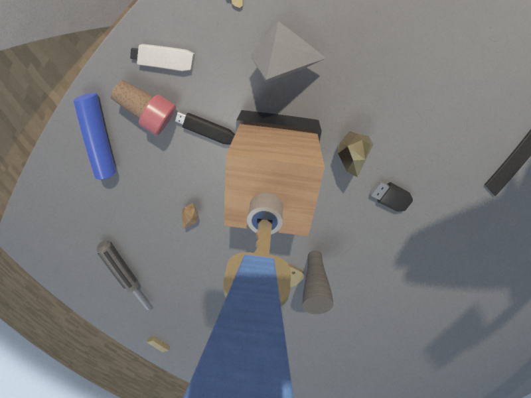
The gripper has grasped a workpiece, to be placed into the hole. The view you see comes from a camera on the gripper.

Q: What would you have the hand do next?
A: It's lined up and straight, so slide it straight in.
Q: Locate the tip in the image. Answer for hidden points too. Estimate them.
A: (264, 221)
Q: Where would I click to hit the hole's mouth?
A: (264, 221)
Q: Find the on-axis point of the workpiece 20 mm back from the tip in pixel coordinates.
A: (261, 248)
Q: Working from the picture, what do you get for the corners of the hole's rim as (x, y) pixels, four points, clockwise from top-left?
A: (257, 218), (272, 220), (271, 224), (256, 222)
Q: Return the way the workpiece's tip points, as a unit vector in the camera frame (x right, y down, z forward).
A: [0.08, -0.55, 0.83]
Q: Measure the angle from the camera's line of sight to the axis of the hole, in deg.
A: 38°
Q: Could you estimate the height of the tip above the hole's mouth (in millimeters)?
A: 0.2 mm
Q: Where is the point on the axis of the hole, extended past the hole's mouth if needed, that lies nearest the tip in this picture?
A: (264, 221)
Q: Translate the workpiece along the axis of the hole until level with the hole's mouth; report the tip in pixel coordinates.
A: (264, 221)
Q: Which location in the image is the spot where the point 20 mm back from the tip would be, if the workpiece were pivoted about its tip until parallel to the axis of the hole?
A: (261, 248)
